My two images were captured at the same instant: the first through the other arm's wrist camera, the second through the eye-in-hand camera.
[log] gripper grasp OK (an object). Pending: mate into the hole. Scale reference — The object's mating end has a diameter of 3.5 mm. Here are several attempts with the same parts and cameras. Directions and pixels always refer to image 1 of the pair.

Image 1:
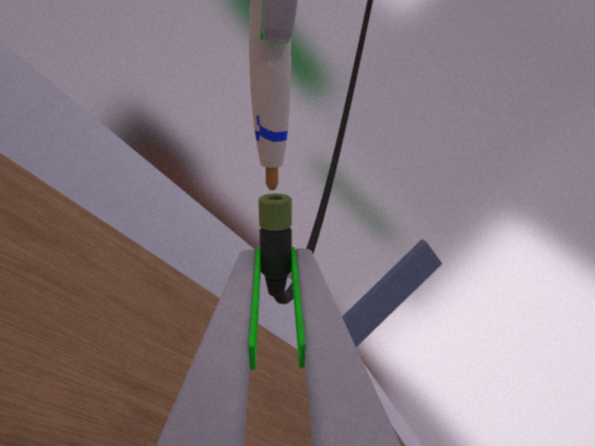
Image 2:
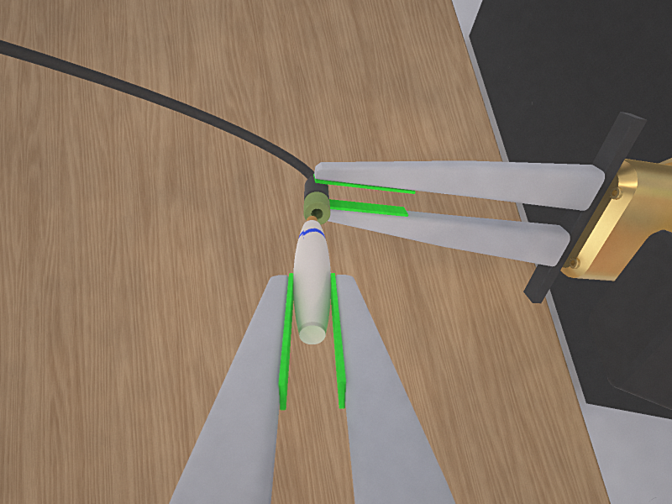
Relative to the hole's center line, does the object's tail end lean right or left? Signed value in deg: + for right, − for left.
0.0

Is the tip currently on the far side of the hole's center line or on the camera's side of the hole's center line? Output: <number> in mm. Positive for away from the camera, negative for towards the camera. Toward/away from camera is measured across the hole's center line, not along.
2
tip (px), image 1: (272, 189)
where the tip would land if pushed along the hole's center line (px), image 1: (272, 196)

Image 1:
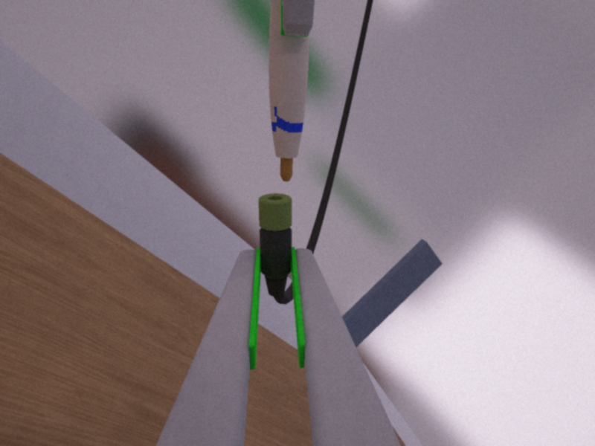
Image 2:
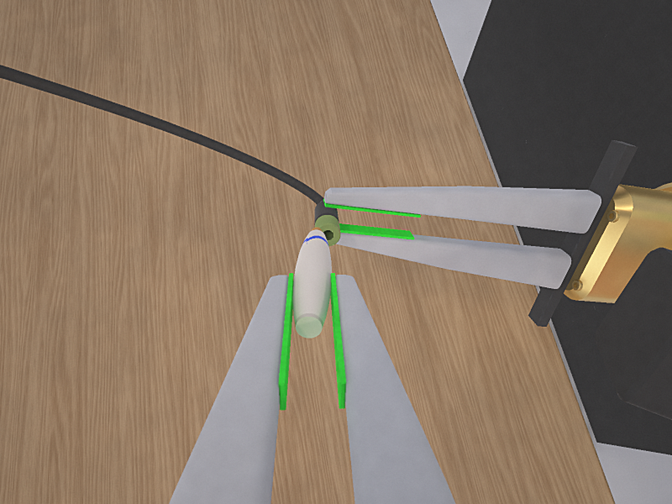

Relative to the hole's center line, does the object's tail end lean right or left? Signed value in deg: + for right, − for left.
1.3

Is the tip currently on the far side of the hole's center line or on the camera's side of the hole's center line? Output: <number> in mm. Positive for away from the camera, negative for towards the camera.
4
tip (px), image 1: (286, 180)
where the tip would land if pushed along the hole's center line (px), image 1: (286, 193)

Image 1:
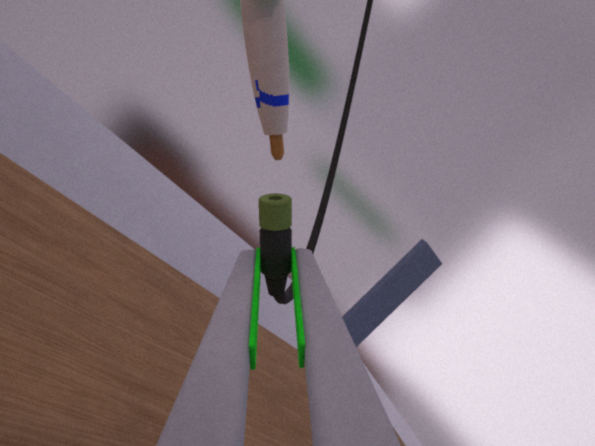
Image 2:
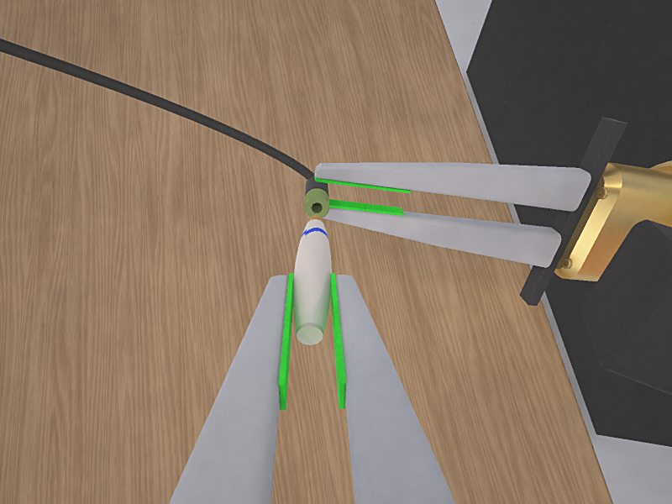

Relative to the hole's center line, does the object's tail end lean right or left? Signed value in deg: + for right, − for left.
-5.3

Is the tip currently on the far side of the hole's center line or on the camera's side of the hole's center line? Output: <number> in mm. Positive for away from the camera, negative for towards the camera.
1
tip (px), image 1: (278, 159)
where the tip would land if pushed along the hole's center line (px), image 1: (278, 197)

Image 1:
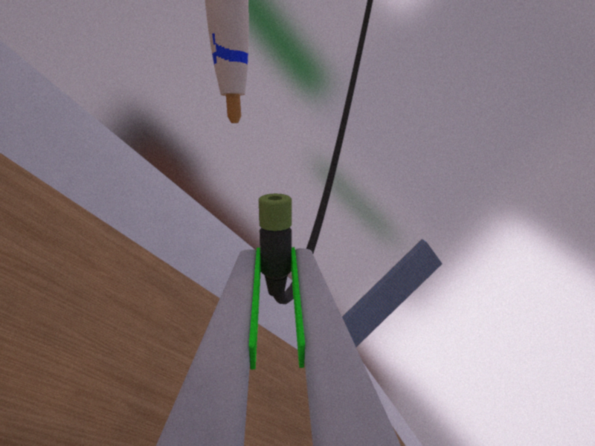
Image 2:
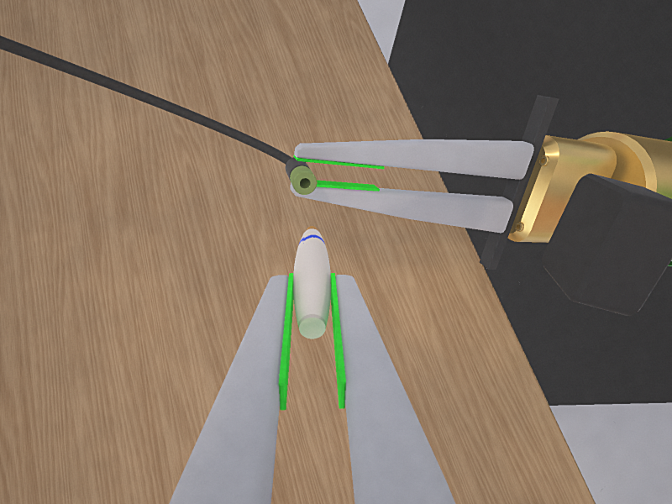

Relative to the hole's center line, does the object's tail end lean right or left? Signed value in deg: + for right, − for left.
-1.4
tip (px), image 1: (234, 123)
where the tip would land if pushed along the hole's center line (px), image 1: (238, 198)
